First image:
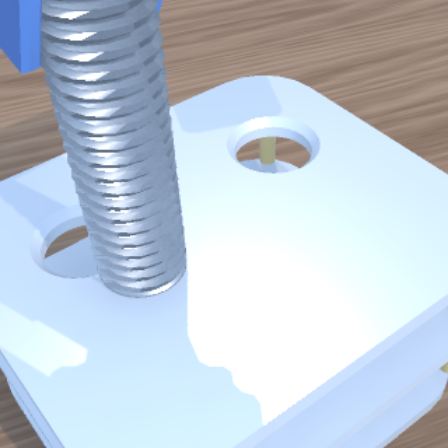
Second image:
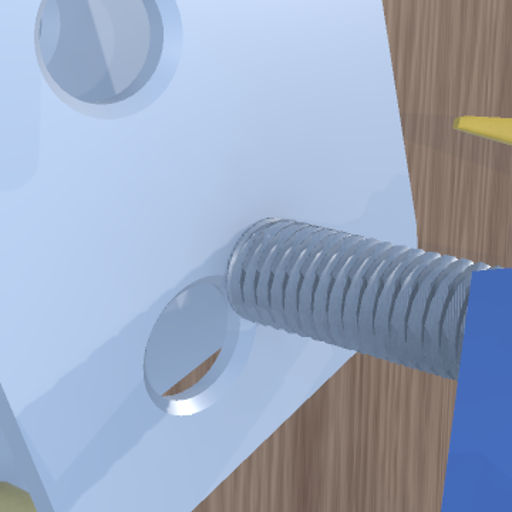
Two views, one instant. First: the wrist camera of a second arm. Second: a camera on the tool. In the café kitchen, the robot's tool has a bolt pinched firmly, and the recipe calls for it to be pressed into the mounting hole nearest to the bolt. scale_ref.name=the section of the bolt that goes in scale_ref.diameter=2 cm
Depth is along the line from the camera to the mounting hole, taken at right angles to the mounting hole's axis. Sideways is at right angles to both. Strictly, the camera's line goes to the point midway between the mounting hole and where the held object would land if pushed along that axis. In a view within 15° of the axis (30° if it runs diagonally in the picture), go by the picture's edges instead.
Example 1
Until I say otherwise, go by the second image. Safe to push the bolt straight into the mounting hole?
No. Shift the bolt 16 mm down in the image and 7 mm closer to the camera. Then slide it straight in.
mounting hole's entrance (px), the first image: [83, 238]
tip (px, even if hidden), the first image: [143, 266]
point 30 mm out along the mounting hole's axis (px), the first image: [52, 127]
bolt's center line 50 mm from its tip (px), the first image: [102, 53]
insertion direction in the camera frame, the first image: [0.02, 0.65, 0.76]
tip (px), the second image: [262, 267]
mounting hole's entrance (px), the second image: [203, 344]
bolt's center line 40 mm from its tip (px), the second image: [442, 314]
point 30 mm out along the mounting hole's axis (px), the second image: [338, 388]
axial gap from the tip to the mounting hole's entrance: 0 mm
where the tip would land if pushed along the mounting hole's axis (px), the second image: [262, 267]
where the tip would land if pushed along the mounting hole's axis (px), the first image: [143, 266]
